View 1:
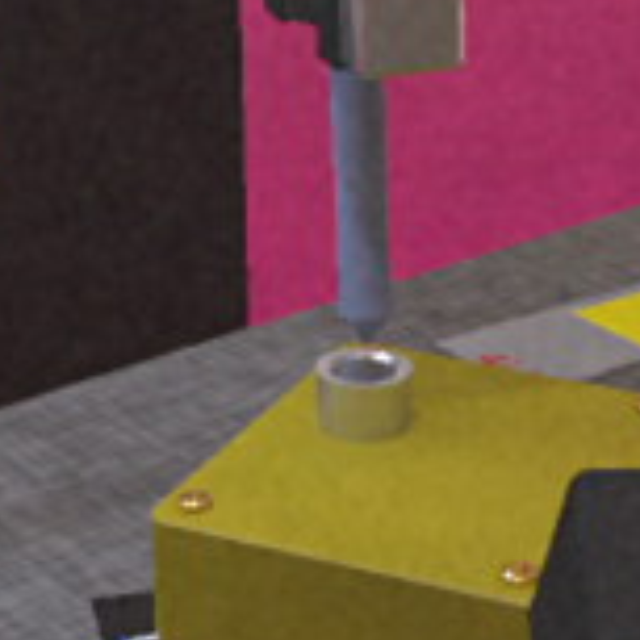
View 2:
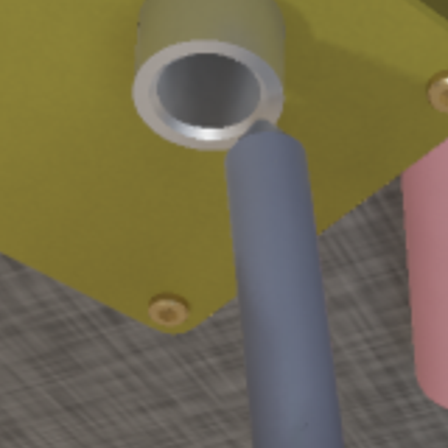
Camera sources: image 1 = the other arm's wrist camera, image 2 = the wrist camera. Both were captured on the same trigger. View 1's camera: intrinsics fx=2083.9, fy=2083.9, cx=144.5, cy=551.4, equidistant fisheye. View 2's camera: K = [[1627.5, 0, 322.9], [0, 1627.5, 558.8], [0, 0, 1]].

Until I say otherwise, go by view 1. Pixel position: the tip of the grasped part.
(366,342)

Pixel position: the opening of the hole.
(364,367)

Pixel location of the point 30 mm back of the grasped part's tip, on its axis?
(359,145)

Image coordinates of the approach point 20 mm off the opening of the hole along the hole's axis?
(364,239)

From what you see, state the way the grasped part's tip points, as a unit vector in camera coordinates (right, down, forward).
[0.07, 0.92, 0.39]

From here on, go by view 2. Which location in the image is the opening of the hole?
(208,97)

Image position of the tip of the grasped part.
(261,124)

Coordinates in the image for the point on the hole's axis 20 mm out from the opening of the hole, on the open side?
(200,264)

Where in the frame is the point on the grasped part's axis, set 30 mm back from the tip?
(291,383)

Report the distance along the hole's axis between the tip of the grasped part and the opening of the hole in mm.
1.6 mm

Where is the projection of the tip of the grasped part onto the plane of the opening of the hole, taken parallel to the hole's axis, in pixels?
(261,112)

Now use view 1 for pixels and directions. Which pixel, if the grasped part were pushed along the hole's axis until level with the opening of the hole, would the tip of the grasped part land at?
(366,352)

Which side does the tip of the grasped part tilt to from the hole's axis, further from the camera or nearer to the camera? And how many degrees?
nearer, 6 degrees

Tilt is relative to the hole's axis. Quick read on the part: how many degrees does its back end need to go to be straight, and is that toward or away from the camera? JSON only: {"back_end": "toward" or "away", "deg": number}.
{"back_end": "toward", "deg": 6}

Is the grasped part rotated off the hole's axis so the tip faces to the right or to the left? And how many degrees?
right, 2 degrees

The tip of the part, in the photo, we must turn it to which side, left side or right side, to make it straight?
left

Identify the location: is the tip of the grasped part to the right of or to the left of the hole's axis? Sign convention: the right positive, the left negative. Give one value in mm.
0.4

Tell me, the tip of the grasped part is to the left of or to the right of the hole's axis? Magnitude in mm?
right, 0.4 mm

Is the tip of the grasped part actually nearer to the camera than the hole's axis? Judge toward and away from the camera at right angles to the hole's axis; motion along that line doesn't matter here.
no
